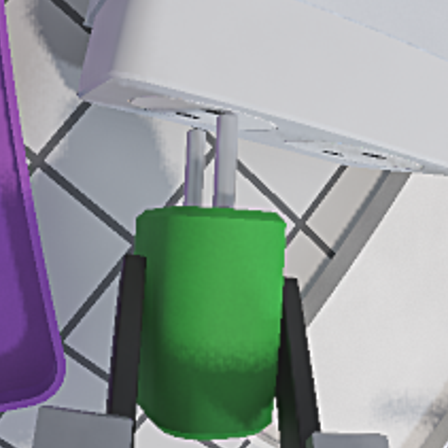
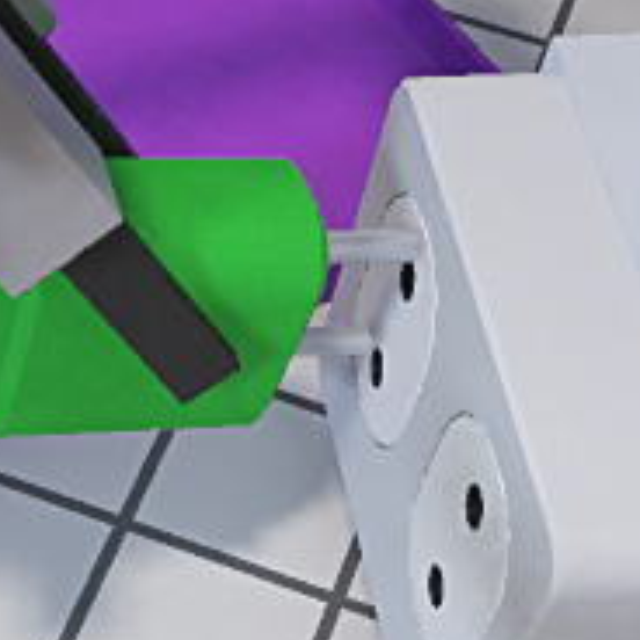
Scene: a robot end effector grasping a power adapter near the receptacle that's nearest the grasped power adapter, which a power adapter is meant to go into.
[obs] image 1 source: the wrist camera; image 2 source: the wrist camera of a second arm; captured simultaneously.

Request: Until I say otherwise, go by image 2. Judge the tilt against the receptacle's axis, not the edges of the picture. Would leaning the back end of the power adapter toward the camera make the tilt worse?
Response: Yes

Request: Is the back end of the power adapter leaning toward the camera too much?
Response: Yes

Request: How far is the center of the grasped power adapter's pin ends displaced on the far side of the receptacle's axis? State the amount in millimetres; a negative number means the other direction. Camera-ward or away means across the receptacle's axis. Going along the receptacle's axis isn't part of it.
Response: -5.5

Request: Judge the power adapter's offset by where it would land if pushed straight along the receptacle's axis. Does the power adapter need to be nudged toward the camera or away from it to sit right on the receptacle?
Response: Away from it

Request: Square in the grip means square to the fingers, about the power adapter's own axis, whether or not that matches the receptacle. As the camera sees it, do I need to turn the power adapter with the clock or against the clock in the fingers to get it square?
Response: against

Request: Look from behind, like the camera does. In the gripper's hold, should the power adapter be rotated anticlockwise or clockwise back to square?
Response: It should be rotated anticlockwise by 9.2 degrees.

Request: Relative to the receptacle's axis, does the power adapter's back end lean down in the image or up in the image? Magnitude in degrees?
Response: up, 1.0°
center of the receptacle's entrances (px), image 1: [200, 114]
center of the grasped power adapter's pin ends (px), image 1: [211, 123]
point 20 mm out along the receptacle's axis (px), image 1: [182, 201]
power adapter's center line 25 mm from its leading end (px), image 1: [205, 240]
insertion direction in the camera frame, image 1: [0.21, -0.98, -0.03]
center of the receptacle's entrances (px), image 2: [391, 325]
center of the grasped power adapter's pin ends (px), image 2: [390, 294]
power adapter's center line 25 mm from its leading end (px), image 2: [234, 298]
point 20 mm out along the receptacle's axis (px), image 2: [262, 331]
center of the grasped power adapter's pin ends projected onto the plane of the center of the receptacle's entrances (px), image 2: [404, 293]
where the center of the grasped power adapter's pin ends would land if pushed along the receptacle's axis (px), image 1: [213, 113]

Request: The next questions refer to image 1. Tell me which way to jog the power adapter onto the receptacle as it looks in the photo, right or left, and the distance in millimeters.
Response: Left, 2.7 millimeters

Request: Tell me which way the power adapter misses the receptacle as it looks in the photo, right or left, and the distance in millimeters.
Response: Right, 2.7 millimeters
